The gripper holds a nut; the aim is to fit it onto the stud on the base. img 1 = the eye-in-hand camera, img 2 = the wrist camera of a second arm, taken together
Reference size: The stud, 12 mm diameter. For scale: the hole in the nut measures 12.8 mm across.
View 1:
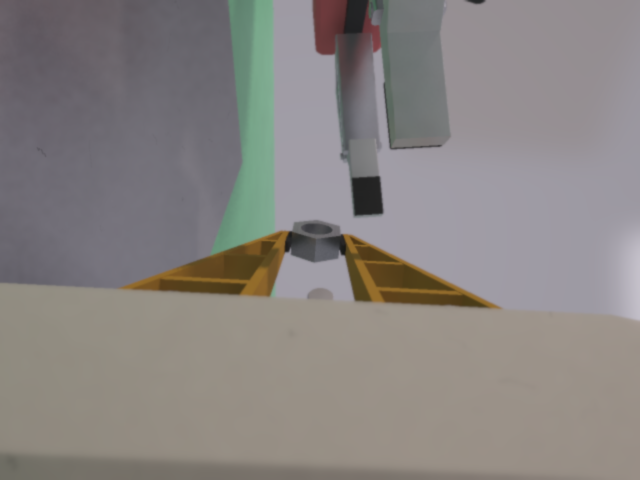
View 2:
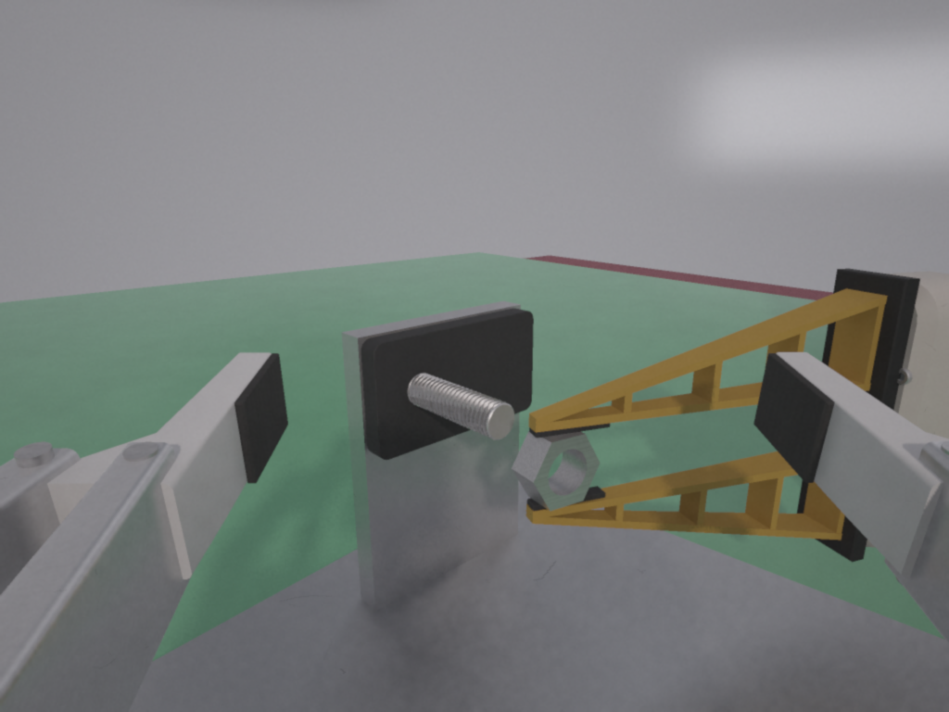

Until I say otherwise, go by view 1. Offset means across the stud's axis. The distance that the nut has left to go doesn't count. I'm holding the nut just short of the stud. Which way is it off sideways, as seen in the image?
Left.
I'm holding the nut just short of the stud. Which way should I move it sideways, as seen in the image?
Right.
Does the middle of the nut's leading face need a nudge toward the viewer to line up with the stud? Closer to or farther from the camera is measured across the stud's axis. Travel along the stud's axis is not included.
Yes
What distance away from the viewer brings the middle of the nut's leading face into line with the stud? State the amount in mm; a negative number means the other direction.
-3.8
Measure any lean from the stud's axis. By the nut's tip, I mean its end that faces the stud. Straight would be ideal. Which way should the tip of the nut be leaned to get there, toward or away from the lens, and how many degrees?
Away from the lens, 11.2°
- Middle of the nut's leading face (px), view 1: (314, 251)
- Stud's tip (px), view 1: (320, 296)
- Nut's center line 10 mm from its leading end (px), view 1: (316, 229)
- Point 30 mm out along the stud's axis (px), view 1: (324, 238)
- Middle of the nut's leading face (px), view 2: (544, 458)
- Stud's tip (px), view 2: (501, 421)
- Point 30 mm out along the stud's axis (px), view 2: (580, 453)
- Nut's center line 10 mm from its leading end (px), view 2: (567, 472)
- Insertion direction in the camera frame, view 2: [-0.66, -0.21, 0.72]
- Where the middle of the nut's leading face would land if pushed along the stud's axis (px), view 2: (492, 436)
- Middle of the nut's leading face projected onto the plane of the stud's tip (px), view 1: (312, 289)
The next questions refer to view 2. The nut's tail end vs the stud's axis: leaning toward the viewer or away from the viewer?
Toward
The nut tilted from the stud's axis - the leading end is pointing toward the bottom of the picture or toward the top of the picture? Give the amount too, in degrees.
4.2 degrees up
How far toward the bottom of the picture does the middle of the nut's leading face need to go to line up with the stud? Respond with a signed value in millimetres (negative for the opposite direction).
-5.1
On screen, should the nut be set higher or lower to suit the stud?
higher
